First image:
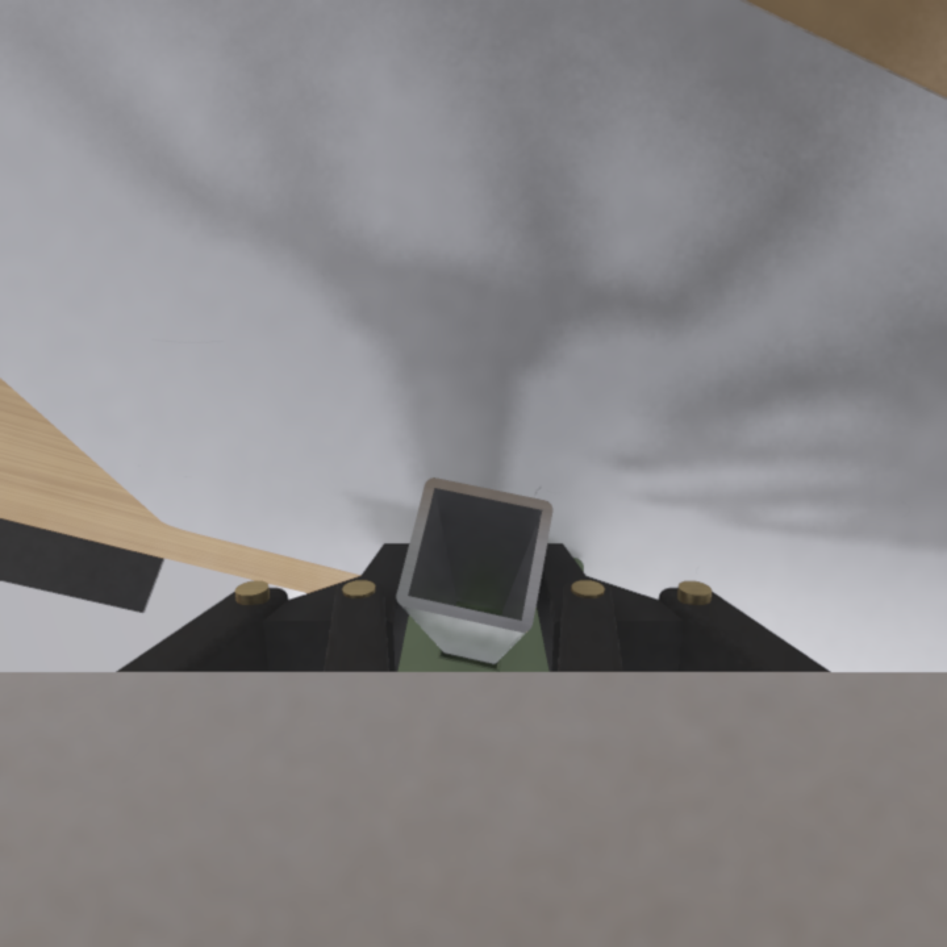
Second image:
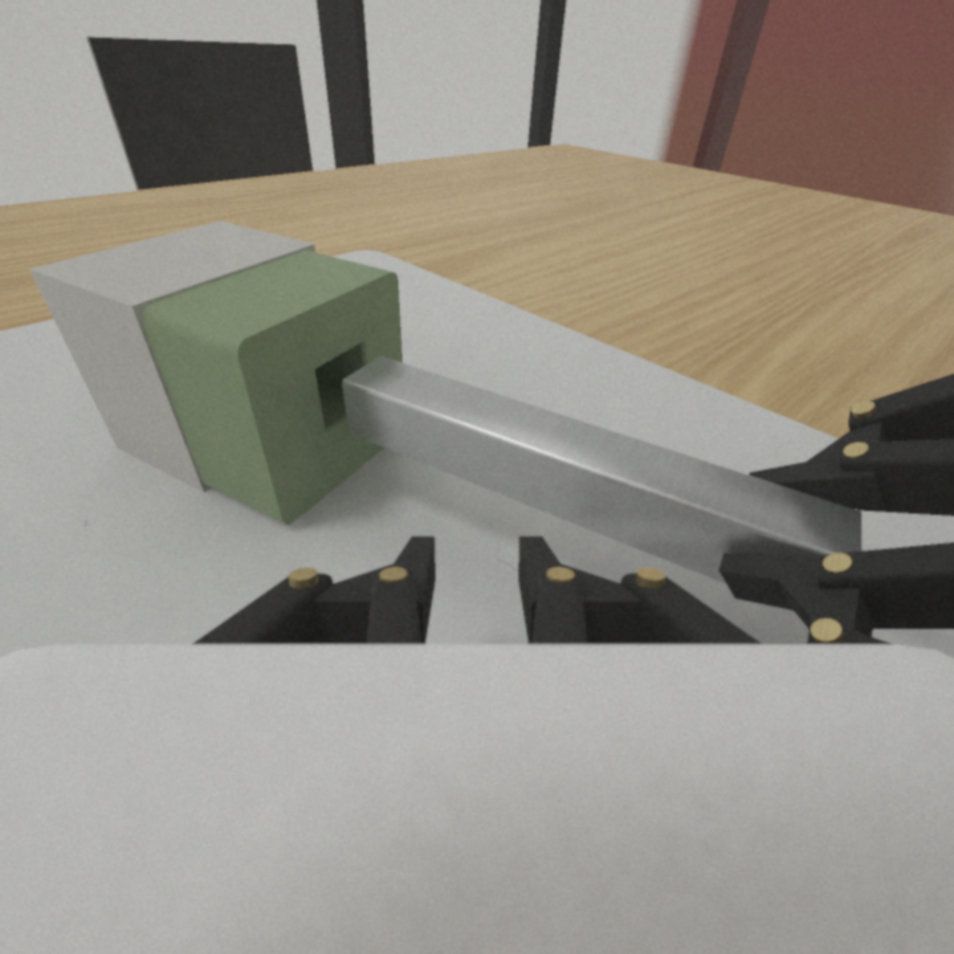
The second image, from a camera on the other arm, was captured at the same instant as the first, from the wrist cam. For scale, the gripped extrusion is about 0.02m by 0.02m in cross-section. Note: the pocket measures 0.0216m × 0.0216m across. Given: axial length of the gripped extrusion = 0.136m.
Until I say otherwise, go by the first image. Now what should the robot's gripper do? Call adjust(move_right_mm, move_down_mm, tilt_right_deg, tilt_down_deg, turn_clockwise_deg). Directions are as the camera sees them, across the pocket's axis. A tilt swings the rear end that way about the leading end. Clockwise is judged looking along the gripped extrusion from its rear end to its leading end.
adjust(0.1, 0.6, 0, 0, 0)

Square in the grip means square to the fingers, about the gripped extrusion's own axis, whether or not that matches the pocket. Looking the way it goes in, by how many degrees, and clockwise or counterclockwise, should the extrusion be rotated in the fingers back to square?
It should be rotated 12° counterclockwise back to square.

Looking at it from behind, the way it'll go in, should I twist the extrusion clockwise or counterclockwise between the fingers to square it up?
counterclockwise

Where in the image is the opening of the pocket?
(475, 632)

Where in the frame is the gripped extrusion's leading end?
(474, 629)

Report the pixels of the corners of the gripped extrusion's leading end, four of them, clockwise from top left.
(453, 595), (508, 607), (496, 664), (441, 651)

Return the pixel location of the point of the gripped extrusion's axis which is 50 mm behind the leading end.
(475, 614)

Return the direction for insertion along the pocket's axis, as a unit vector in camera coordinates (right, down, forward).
[0.00, 0.32, 0.95]

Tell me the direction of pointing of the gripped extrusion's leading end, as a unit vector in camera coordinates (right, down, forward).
[0.00, 0.32, 0.95]

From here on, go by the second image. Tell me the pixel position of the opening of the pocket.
(344, 386)

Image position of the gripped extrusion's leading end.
(366, 395)

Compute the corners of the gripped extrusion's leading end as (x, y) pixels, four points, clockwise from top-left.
(341, 380), (383, 354), (387, 407), (349, 435)

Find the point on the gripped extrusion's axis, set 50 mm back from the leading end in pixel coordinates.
(504, 445)

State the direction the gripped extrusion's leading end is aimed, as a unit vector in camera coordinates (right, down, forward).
[-0.87, -0.34, 0.36]

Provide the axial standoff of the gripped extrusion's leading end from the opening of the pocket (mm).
8.5 mm

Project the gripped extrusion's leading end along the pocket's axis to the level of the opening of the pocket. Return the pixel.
(345, 387)

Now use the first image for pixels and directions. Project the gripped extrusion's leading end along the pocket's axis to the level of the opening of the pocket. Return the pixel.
(474, 631)
